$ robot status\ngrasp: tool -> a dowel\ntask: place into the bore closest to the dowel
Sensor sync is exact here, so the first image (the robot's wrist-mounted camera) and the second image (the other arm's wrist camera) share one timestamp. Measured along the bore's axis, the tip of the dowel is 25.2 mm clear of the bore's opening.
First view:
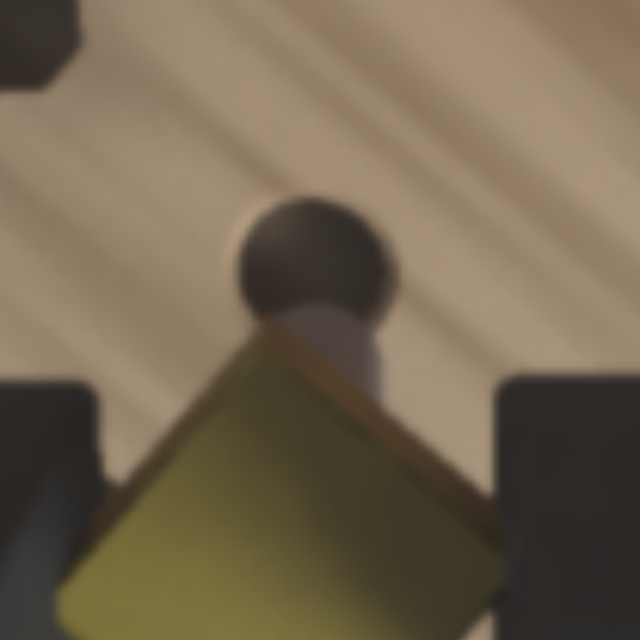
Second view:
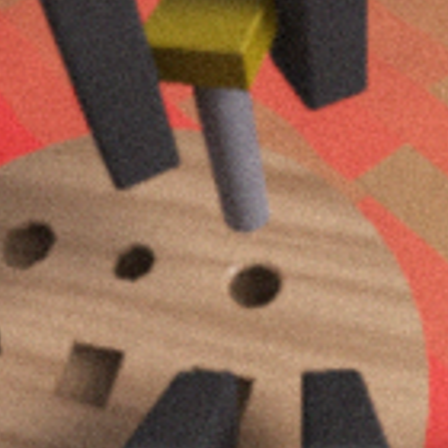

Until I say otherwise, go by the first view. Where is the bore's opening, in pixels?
x=310, y=274
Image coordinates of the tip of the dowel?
x=316, y=371
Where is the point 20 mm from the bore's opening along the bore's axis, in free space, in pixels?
x=299, y=326
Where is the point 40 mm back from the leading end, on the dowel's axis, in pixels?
x=289, y=548
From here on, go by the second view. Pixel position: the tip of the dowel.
x=246, y=214
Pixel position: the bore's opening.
x=253, y=283
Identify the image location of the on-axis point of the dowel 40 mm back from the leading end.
x=212, y=44
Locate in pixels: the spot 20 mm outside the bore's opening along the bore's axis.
x=240, y=226
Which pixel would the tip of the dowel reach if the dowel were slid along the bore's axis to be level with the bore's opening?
x=262, y=287
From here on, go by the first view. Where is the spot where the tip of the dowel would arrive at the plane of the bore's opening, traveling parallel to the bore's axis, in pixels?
x=328, y=299
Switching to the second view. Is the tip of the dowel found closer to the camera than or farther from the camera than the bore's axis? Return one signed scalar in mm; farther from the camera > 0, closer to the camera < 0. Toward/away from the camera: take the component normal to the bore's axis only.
-1.5
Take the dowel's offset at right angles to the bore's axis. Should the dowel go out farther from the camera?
Yes
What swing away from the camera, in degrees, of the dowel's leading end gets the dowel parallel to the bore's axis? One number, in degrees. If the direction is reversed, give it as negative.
0
